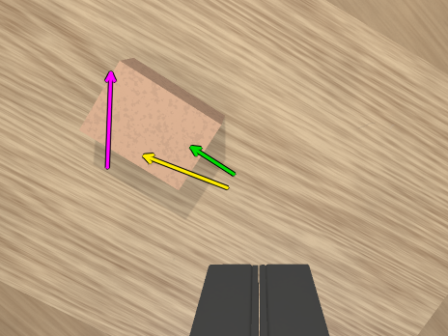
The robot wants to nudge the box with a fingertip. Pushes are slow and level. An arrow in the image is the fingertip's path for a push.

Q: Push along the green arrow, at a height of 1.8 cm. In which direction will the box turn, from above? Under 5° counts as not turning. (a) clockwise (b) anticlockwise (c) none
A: c
